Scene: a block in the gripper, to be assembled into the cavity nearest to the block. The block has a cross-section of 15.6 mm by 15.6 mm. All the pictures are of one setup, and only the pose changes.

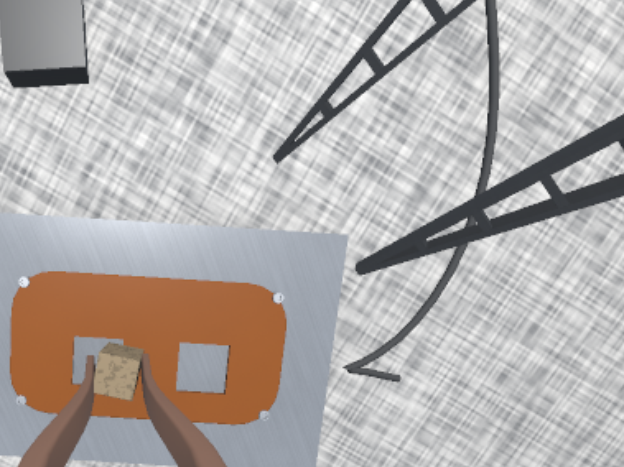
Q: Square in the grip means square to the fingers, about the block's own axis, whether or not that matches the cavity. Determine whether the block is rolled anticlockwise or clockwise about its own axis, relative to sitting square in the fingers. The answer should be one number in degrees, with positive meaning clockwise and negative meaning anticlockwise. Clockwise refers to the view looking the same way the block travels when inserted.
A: 12
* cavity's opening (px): [97, 362]

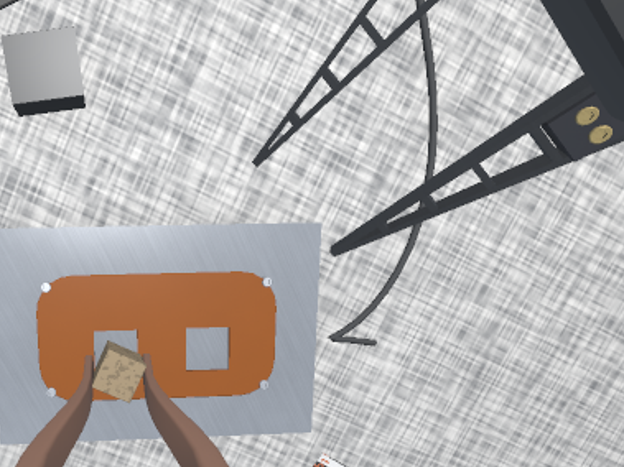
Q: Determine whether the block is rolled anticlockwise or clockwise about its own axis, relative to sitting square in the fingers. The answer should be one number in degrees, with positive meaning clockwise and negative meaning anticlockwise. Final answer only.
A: 25
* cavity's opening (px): [115, 352]

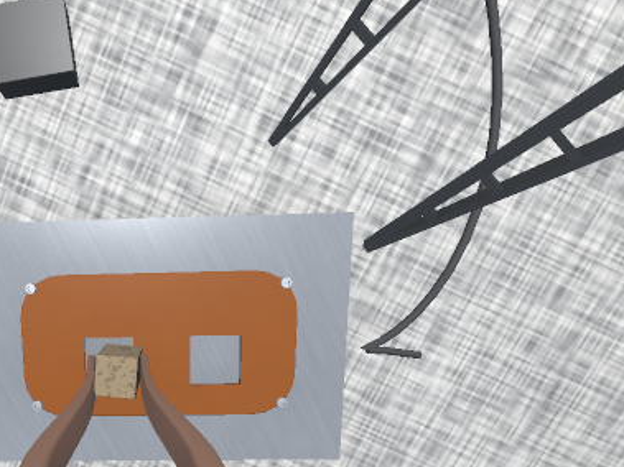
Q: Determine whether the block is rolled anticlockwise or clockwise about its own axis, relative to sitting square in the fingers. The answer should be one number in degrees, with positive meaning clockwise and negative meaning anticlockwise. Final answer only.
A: 5
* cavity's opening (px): [109, 362]

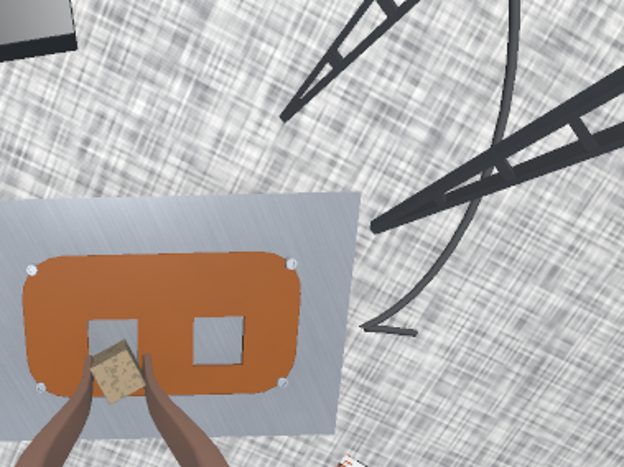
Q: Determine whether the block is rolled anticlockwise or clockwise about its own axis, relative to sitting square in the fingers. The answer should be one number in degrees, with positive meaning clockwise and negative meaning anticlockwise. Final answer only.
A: -27
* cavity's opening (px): [113, 344]

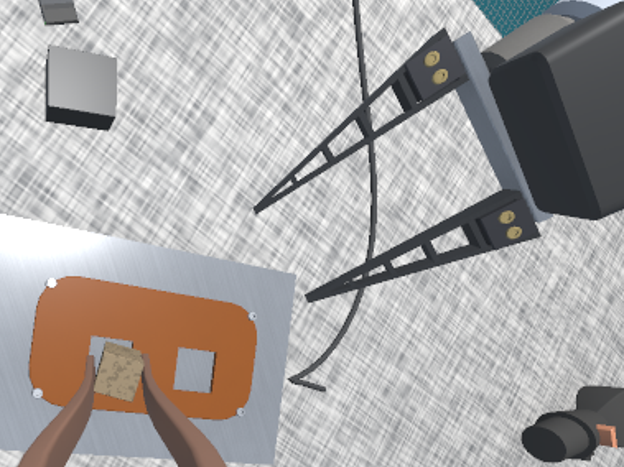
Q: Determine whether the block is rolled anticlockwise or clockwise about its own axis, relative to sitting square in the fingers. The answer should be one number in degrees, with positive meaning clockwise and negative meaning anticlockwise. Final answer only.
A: 18
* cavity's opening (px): [110, 360]

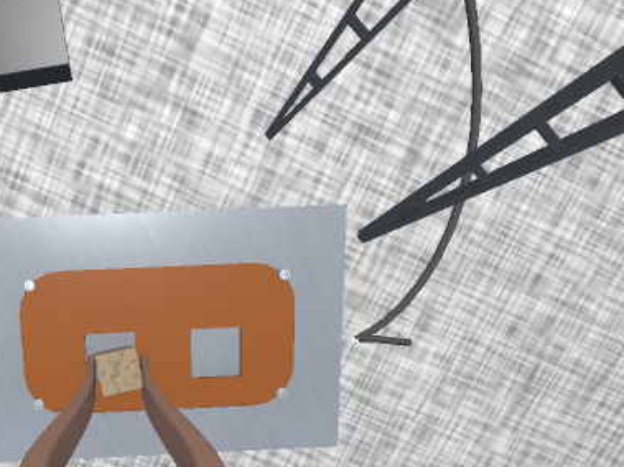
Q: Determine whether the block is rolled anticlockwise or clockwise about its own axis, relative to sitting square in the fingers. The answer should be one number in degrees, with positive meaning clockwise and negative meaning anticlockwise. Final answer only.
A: -11
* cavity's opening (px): [111, 357]

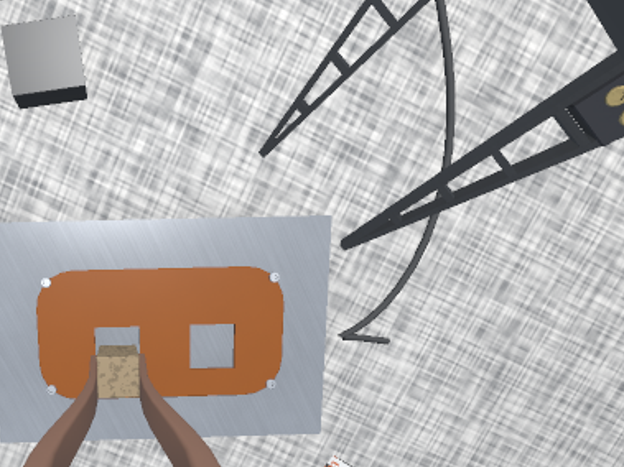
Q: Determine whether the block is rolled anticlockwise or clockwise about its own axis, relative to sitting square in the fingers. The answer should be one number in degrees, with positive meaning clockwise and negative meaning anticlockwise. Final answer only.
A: 0
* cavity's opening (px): [117, 349]

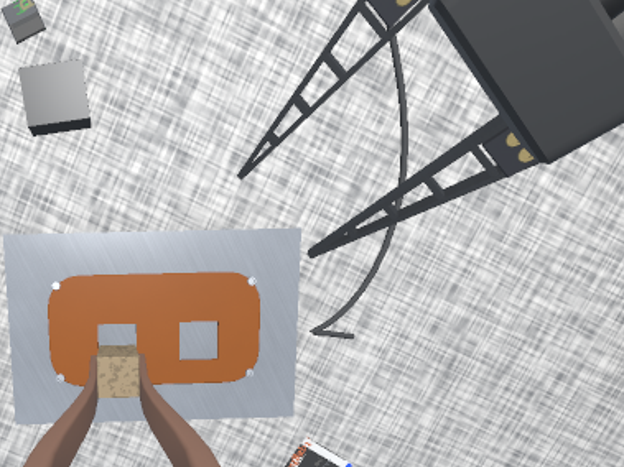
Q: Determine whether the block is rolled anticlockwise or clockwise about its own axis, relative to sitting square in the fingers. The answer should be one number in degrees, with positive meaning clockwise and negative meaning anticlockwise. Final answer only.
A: 0
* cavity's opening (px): [117, 343]
